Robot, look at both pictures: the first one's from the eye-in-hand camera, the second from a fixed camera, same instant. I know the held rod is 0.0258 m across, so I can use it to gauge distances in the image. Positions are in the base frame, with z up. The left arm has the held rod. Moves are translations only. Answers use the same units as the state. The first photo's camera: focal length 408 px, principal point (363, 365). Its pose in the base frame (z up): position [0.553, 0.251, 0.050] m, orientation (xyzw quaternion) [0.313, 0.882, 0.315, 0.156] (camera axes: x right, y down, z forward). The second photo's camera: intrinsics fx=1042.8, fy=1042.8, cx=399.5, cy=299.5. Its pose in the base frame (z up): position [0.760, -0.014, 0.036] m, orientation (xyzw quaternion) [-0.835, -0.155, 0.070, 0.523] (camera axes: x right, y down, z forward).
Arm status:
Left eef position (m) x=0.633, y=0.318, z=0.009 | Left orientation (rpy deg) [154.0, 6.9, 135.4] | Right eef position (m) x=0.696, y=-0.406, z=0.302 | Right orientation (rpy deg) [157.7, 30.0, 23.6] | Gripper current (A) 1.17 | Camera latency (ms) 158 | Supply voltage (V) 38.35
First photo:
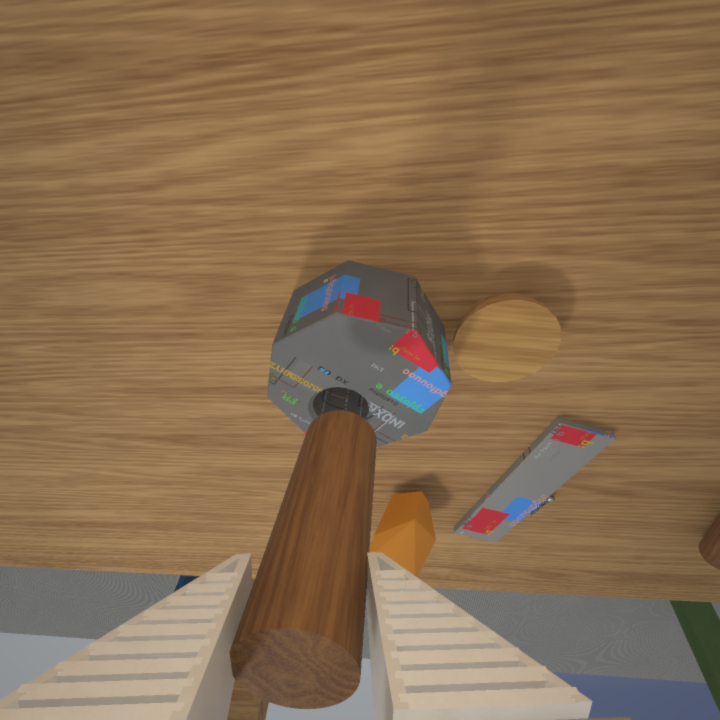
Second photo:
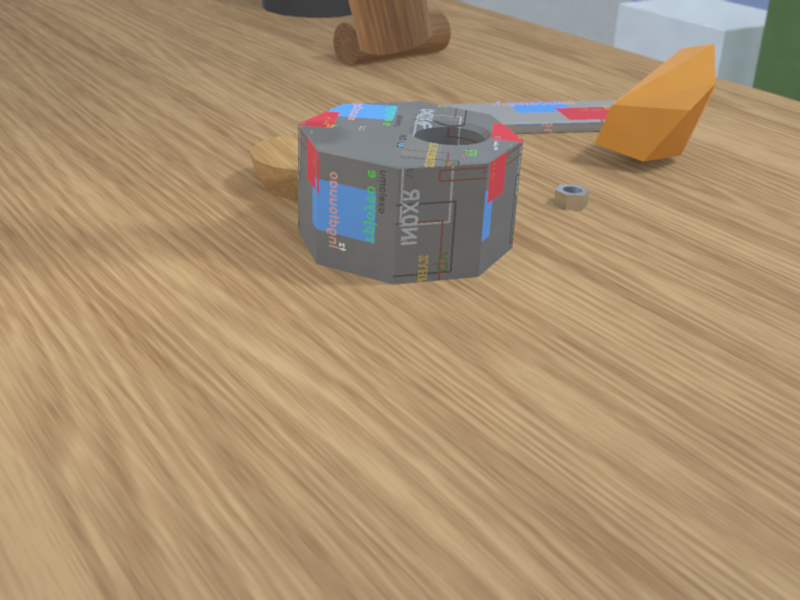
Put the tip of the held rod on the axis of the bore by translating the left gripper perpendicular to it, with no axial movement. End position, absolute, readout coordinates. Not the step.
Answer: x=0.651, y=0.331, z=0.009
